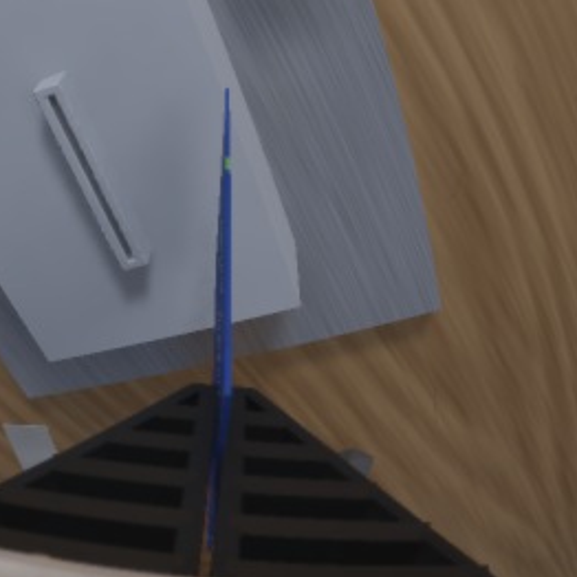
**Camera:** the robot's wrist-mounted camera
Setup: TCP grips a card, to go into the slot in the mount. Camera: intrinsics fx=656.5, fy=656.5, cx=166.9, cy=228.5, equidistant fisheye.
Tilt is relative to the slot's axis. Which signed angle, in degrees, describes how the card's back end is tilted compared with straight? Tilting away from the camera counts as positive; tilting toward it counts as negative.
+6°

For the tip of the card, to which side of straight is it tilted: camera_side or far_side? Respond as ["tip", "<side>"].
["tip", "camera_side"]

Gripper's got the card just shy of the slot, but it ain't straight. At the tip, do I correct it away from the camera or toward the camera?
Away

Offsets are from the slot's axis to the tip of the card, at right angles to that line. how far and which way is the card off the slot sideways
33.3 mm right

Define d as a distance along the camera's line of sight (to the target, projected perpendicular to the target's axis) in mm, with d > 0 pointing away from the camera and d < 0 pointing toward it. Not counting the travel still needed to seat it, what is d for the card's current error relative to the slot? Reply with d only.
-16.3

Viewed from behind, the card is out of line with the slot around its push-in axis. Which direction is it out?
Clockwise

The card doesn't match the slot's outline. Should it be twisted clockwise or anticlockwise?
anticlockwise

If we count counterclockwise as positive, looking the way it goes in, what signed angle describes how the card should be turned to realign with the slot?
22°

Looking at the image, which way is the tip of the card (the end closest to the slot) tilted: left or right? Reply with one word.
left

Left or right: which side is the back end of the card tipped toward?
Right
